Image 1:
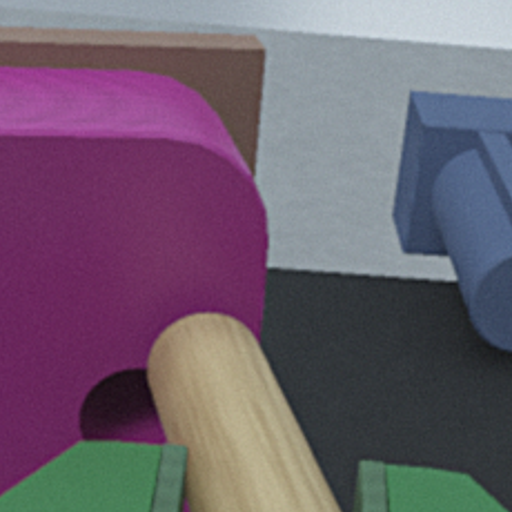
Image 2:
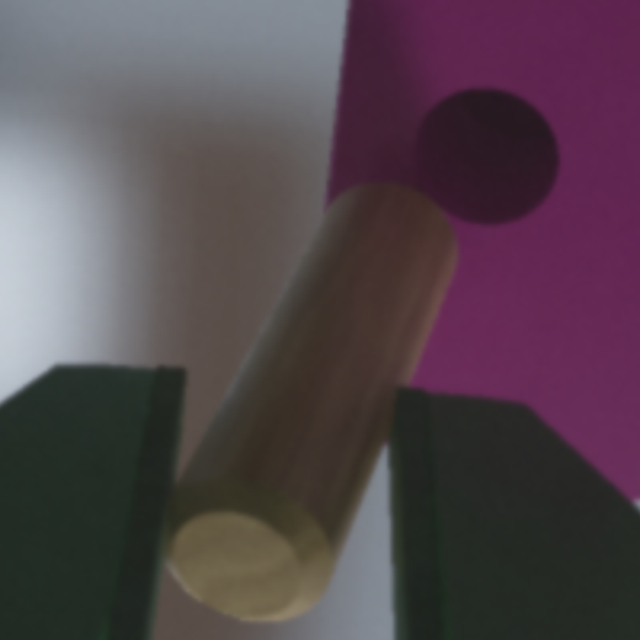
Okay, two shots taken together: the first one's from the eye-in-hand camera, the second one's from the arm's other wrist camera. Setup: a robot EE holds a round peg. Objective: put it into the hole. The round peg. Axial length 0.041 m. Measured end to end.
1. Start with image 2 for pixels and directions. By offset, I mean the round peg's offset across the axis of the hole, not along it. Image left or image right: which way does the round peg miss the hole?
Image left
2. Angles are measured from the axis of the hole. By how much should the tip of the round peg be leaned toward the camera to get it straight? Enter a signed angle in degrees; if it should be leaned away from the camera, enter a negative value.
-2°
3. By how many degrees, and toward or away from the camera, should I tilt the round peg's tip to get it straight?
2 degrees, away from the camera.
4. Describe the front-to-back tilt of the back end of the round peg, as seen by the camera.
Leaning away from the camera
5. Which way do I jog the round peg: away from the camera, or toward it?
toward
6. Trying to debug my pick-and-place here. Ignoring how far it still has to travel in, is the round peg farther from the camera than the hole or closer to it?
Farther
